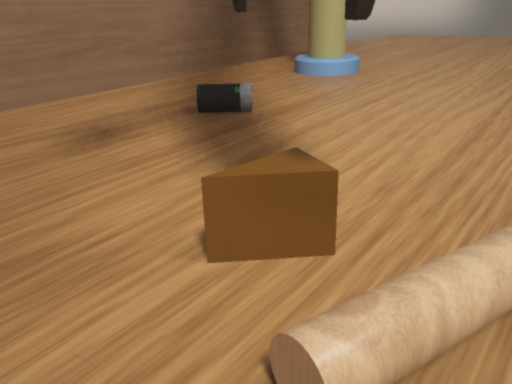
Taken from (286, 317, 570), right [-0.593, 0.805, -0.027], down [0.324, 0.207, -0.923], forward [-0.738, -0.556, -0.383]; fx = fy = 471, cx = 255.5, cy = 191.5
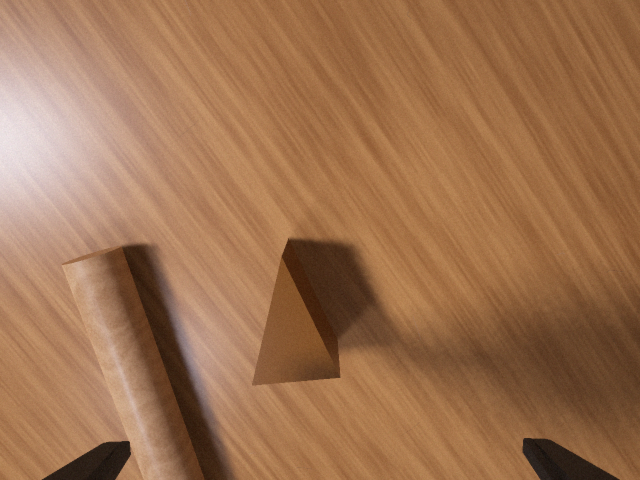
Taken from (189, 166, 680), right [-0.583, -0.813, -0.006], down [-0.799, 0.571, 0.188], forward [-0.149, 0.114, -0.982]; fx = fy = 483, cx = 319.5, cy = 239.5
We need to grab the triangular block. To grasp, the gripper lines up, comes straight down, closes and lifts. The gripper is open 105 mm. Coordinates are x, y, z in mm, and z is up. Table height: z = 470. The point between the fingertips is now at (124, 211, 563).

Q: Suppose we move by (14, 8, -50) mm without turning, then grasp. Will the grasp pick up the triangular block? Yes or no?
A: No
